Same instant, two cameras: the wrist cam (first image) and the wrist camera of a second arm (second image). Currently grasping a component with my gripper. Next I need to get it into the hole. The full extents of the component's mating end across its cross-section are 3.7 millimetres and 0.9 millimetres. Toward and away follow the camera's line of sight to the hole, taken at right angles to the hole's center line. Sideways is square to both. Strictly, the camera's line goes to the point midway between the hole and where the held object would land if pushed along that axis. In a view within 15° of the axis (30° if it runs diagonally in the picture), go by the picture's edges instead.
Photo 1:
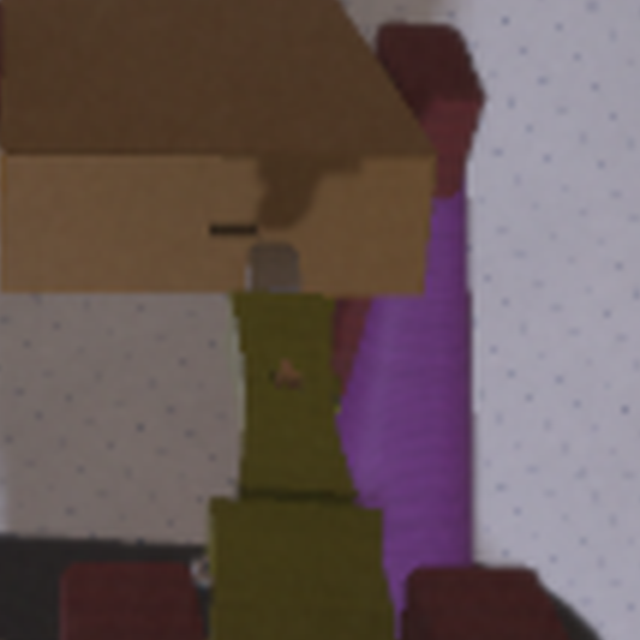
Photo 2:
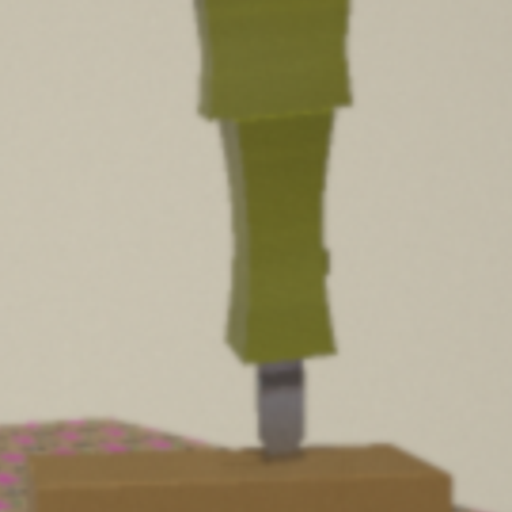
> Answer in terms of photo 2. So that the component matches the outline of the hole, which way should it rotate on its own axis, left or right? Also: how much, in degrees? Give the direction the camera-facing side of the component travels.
Can't tell exactly from this view: somewhere between 6° left and 26° right. A closer look or another angle would help.
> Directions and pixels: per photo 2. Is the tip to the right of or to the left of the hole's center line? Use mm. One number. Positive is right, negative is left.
+3
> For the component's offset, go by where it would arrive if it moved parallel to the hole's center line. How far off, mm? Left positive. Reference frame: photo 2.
-3 mm
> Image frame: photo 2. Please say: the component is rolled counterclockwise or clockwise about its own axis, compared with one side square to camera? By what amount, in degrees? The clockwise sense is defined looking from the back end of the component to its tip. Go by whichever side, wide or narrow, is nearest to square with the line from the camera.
Unclear from this view: somewhere between 1° counterclockwise and 40° counterclockwise. I'd look again from closer, or from another side.
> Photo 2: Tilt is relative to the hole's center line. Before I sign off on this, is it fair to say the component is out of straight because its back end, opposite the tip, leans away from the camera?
No
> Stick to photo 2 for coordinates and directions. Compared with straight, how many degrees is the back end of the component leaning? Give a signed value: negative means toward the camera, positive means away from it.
-14°
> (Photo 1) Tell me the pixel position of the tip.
[272, 244]
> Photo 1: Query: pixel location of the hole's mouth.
[234, 230]
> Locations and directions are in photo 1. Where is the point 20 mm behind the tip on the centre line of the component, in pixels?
[286, 434]
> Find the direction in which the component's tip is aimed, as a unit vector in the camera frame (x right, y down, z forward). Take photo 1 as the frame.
[0.12, -0.55, 0.83]
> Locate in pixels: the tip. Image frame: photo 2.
[281, 451]
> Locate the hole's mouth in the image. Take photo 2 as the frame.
[246, 463]
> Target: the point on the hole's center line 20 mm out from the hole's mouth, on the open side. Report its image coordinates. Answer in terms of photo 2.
[244, 217]
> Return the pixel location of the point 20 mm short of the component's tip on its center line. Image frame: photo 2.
[276, 211]
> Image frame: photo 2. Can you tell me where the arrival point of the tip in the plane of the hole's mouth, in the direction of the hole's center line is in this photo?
[281, 463]
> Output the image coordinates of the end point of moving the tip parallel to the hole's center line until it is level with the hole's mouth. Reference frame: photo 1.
[270, 238]
